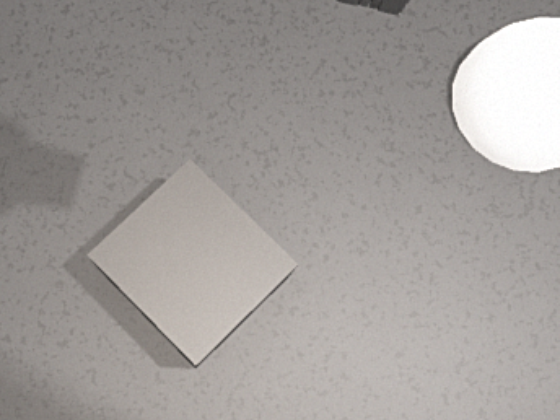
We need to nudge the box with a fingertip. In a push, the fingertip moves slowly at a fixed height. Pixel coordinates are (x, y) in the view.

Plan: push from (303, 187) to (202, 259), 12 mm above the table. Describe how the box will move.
It slides along with almost no turn.
